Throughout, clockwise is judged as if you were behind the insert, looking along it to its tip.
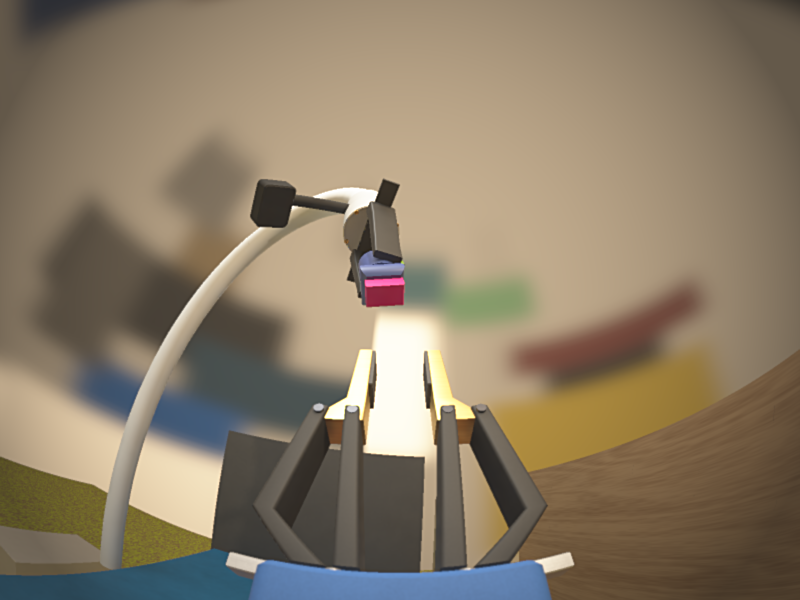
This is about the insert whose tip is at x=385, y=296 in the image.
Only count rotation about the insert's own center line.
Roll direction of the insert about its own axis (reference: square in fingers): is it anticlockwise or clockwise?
clockwise
